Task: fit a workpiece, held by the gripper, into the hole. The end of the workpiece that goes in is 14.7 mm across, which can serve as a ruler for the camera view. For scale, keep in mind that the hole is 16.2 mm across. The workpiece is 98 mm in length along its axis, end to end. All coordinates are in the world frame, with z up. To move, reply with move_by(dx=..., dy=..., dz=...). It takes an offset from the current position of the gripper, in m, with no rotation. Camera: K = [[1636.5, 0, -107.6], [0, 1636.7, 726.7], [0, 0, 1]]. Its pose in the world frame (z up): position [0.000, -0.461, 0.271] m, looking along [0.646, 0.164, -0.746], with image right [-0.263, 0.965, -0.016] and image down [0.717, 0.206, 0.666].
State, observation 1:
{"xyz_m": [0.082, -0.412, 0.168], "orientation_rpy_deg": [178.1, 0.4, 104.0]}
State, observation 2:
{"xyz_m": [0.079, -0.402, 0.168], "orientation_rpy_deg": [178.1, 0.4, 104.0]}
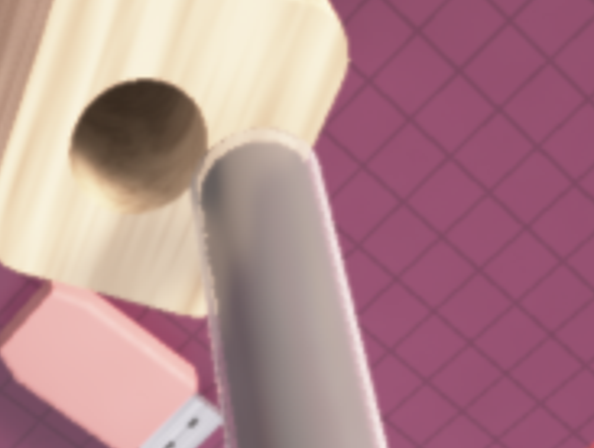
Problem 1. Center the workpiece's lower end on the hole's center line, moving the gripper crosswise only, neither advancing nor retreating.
move_by(dx=0.002, dy=-0.013, dz=0.000)
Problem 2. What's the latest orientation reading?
[178.1, 0.4, 104.0]
